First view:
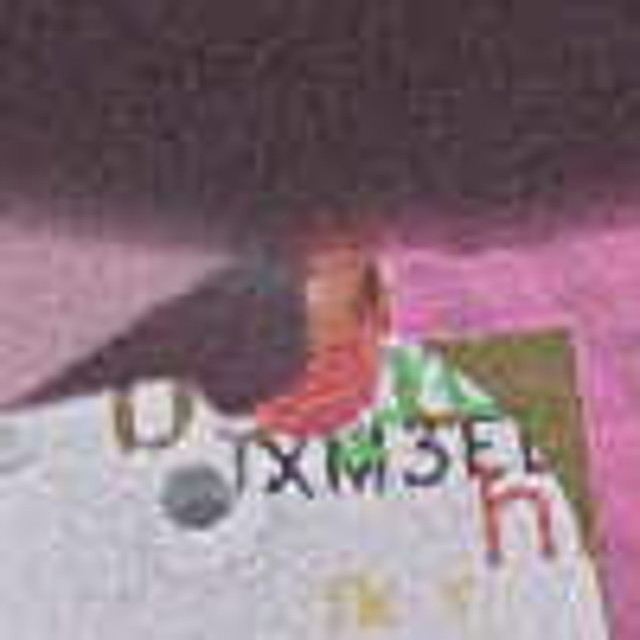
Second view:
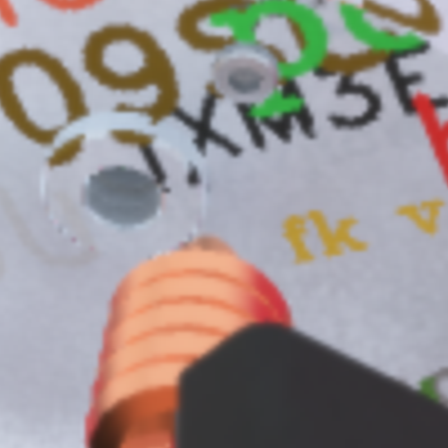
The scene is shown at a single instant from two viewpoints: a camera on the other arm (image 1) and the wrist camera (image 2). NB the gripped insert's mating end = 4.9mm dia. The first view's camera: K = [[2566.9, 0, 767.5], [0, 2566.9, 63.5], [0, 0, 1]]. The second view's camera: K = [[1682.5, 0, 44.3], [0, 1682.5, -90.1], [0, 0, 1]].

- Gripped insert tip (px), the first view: [299, 422]
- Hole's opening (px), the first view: [197, 496]
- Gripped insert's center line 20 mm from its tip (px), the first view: [306, 284]
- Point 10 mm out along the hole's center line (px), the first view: [188, 452]
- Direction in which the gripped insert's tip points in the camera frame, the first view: [-0.17, 0.59, 0.79]
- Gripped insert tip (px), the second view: [209, 251]
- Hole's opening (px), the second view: [122, 198]
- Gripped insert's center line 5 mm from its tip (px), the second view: [203, 297]
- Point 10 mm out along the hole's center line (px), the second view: [103, 297]
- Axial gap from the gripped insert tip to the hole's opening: 10 mm
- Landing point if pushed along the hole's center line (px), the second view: [221, 157]
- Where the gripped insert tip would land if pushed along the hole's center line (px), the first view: [303, 465]

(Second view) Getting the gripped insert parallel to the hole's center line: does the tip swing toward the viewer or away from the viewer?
Toward

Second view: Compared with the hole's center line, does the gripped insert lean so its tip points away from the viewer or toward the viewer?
Away

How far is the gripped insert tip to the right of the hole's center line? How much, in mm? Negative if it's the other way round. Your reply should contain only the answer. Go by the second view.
6

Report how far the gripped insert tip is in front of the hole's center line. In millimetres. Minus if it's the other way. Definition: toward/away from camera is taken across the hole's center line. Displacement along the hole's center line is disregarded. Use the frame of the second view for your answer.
5

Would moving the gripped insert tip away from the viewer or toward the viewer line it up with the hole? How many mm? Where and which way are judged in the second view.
Away, 5 mm
